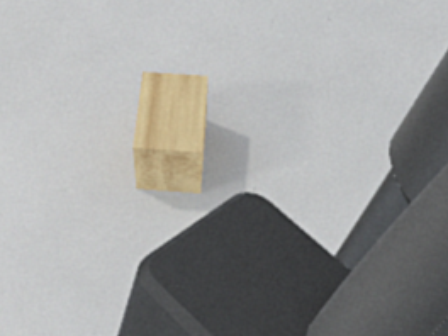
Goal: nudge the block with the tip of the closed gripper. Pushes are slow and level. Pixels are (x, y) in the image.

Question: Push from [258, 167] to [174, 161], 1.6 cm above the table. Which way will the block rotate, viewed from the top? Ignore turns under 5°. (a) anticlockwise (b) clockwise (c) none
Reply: b
